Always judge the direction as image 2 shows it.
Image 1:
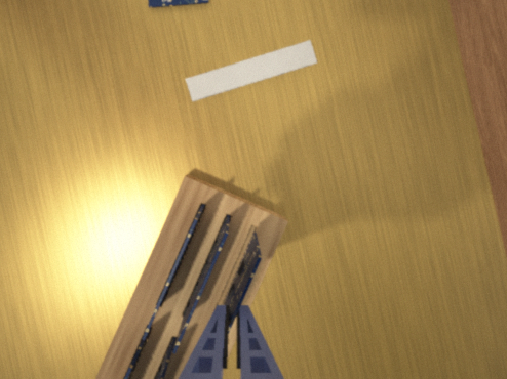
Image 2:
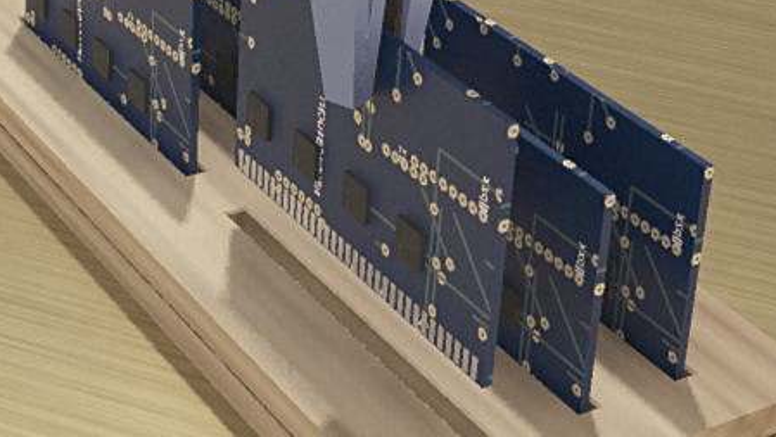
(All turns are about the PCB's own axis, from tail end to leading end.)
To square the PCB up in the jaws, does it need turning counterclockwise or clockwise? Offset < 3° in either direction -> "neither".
Counterclockwise
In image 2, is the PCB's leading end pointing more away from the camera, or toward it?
Away
